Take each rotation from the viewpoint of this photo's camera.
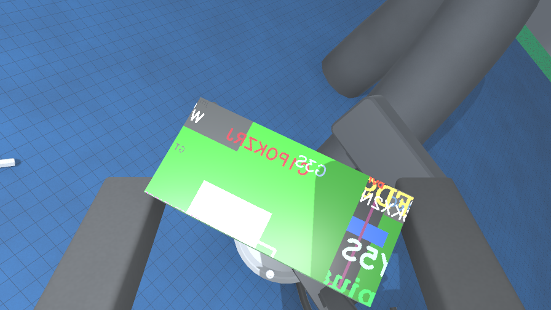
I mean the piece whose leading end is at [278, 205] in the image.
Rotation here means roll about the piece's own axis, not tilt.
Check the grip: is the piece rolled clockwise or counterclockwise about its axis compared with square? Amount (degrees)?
26 deg clockwise
